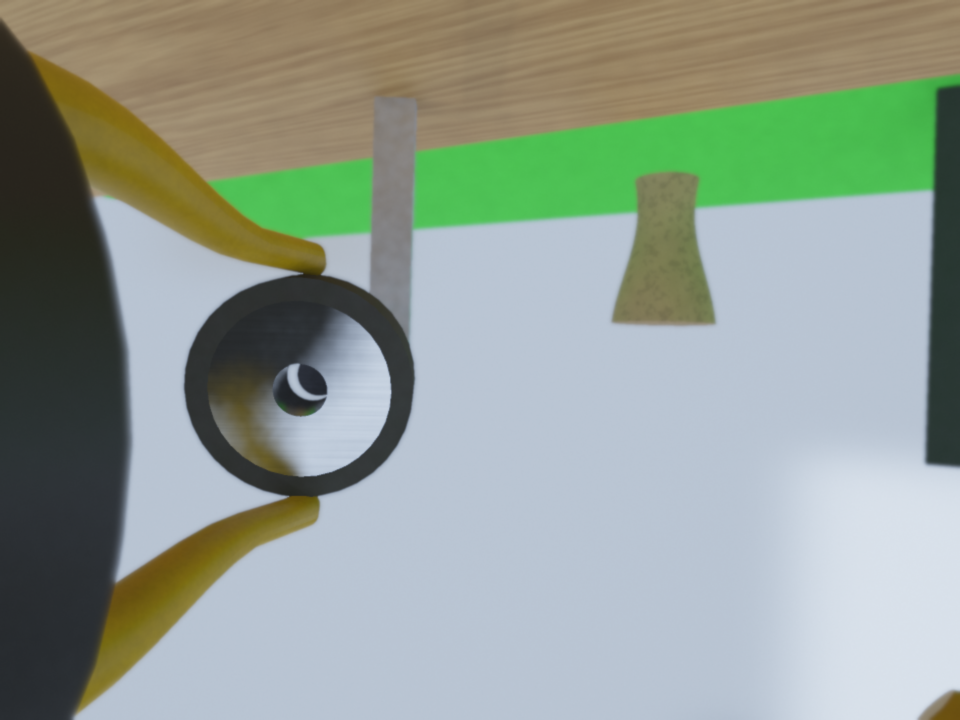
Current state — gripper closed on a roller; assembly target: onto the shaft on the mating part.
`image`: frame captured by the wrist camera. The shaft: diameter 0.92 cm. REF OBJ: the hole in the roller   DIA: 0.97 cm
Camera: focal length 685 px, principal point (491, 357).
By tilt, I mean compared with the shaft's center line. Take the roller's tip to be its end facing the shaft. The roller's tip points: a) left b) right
a
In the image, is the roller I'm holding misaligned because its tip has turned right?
No
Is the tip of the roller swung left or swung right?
It's swung left.
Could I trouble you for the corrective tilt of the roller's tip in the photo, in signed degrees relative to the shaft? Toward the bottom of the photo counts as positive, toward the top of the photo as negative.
+10°
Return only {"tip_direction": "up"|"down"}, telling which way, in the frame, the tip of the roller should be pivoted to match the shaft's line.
{"tip_direction": "down"}
